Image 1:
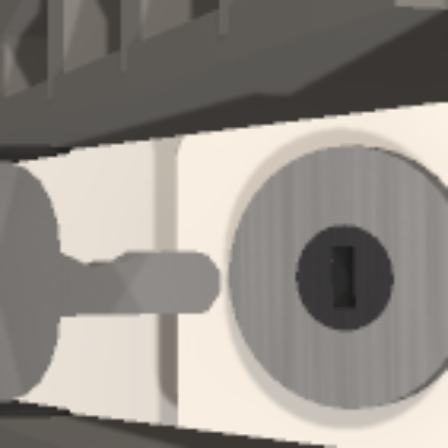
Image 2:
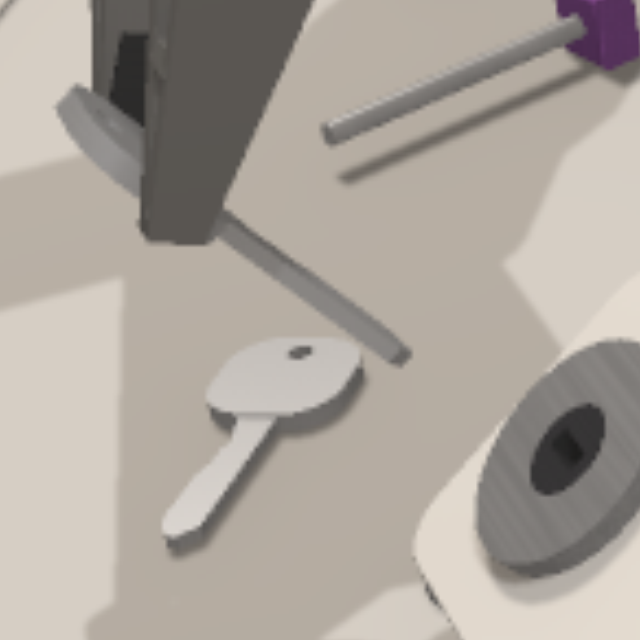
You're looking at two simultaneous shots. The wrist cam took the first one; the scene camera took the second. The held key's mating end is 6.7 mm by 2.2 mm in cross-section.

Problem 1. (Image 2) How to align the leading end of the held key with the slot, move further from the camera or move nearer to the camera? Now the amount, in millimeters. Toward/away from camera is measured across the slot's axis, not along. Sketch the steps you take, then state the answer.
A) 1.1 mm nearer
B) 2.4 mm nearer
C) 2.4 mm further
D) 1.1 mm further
Image 2: tip at [404, 357], slot at [567, 449]
Image 1: tip at [212, 281], slot at [343, 277]
Let g be the gap along the axis, d the offset away from image 2's camera, and s the offset downward in image 2
s ≈ 2.8 mm
In image 2 it looks 22.3 mm out along the axis: 0.84 g + 0.54 d = 22.3
In image 1 it looks -0.8 mm across the axis (down is positive): -1.0 d + 0.09 s = -0.8
Solving: g = 25.9 mm, d = 1.1 mm
Final answer: A

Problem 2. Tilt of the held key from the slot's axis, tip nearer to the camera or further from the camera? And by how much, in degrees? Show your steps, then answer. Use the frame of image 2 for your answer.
Tip at [404, 357]
50 mm back along its center line: [92, 126]
If it were straight, that would be at [97, 130]
The difference has a component of 7.1 px further from the camera
At about 3.57 px/mm, that's 7.1 / 3.57 = 2.0 mm
Its rear end leans asin(2.0 / 50) = 2° that way, so its tip points nearer to the camera
Final answer: Nearer, 2°
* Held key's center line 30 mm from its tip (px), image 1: [54, 281]
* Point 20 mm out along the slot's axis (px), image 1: [262, 284]
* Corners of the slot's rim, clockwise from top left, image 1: [332, 247], [354, 247], [355, 309], [333, 308]
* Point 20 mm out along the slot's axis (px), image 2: [456, 366]
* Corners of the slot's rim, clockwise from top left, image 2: [565, 427], [585, 454], [569, 472], [550, 444]
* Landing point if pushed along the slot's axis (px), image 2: [550, 465]
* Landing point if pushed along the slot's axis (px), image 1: [321, 273]
